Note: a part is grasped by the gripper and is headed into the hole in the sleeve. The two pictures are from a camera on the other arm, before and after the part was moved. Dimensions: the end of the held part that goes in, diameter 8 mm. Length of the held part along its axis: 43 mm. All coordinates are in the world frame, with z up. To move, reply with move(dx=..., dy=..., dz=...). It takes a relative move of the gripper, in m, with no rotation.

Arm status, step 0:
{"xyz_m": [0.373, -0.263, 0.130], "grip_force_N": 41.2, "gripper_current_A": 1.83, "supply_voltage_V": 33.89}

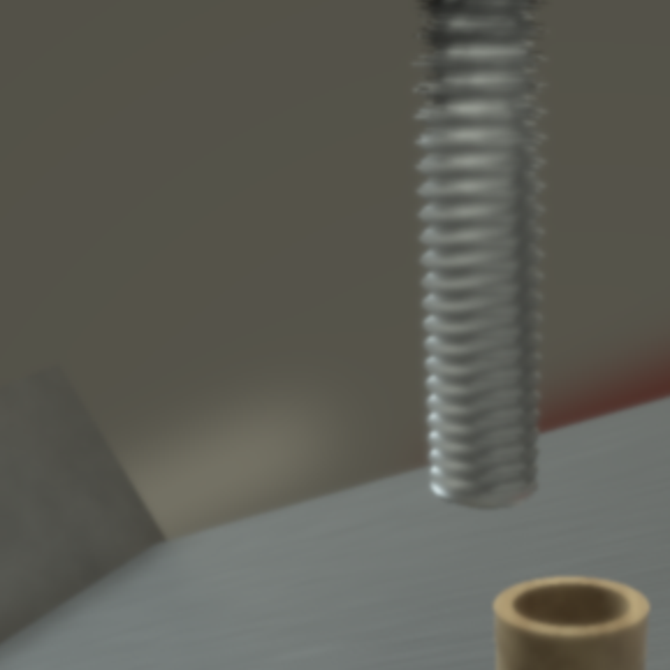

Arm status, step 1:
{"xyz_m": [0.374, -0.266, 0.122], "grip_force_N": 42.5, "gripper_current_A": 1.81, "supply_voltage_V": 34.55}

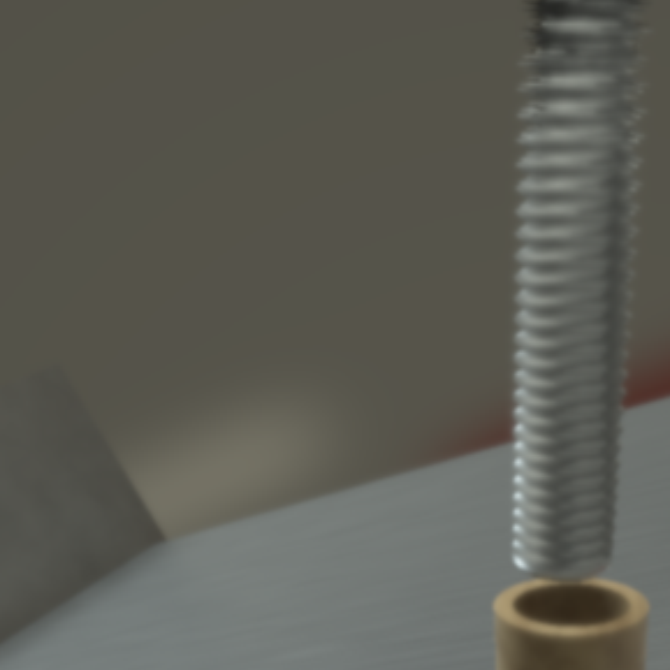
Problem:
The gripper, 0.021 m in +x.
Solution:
move(dx=0.021, dy=0.000, dz=0.000)
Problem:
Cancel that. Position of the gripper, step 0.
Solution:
[0.373, -0.263, 0.130]
